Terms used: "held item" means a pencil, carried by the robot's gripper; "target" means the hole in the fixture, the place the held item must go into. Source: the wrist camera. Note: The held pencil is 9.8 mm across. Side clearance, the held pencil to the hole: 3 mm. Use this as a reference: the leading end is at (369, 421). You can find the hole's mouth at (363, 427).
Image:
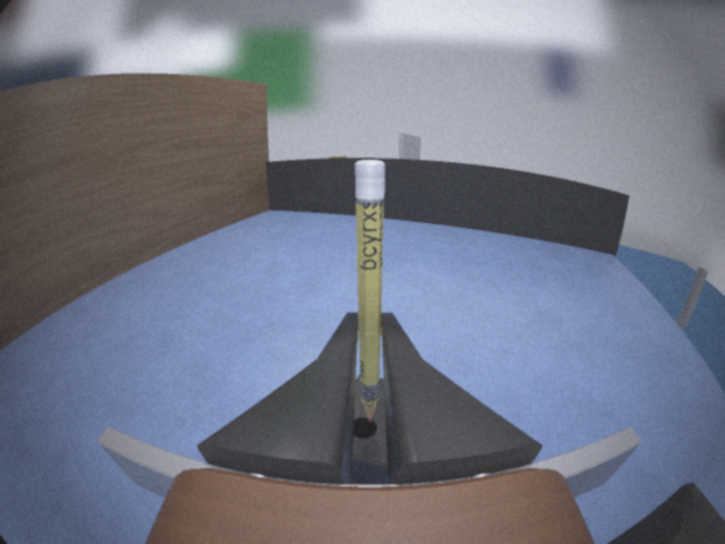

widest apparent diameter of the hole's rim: 26 px
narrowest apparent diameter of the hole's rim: 21 px
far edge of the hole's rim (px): (363, 417)
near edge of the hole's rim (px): (363, 438)
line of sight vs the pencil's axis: 34.5 deg
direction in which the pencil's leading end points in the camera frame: [0.00, 0.90, 0.43]
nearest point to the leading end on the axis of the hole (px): (363, 420)
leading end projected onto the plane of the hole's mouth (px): (369, 428)

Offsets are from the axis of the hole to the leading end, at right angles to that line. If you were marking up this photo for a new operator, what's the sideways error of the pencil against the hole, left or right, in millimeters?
Right, 3.9 mm

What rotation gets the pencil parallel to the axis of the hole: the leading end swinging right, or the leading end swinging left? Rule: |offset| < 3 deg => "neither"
neither
